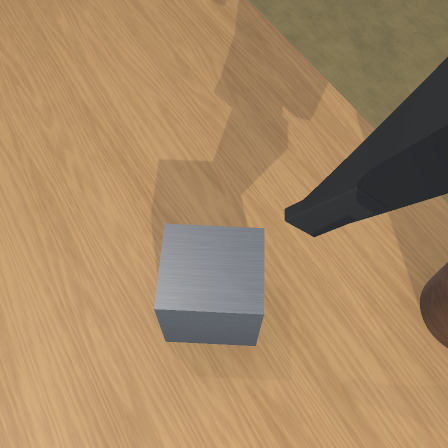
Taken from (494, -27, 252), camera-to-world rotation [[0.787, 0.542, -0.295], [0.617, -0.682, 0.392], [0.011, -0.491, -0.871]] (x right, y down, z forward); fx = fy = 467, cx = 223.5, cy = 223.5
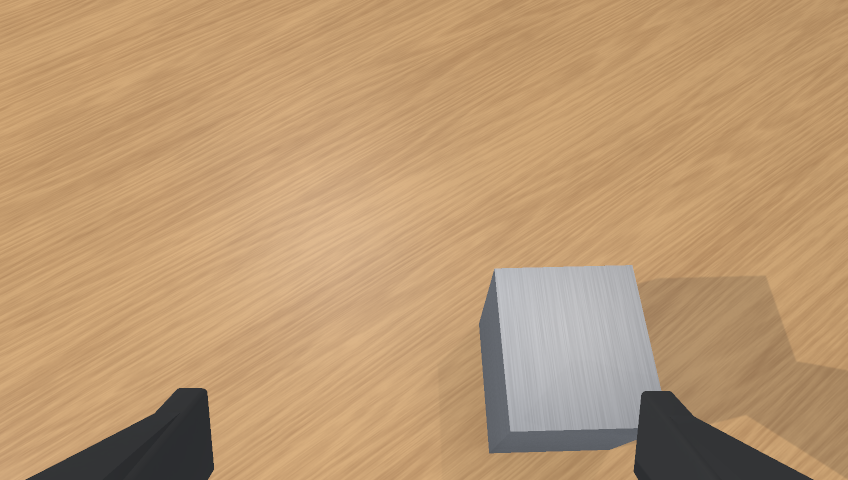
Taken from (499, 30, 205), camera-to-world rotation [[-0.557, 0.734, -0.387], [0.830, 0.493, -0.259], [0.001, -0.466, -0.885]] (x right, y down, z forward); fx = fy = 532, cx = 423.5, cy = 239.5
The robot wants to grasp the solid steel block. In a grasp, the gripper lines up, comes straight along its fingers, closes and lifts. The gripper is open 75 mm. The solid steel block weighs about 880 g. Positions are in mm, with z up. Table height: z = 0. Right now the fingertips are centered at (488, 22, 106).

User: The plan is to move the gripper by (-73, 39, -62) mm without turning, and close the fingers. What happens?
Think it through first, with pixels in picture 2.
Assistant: Open fingertips: (537, 330) and (777, 331)
Their height above the table: 44 mm
Way in: a finger hits the solid steel block at (532, 376).
Answer: A finger hits the solid steel block on the way in.

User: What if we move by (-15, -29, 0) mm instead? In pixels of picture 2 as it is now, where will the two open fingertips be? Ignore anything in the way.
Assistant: (162, 279) and (533, 281)

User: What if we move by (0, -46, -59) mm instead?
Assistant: (170, 370) and (422, 371)

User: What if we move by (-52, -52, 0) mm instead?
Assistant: (208, 115) and (521, 116)

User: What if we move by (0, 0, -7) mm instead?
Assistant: (225, 435) and (622, 437)

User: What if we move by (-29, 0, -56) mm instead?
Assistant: (351, 370) and (608, 372)

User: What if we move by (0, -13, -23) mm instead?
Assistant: (207, 412) and (546, 414)

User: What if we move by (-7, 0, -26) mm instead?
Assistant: (275, 421) and (607, 423)
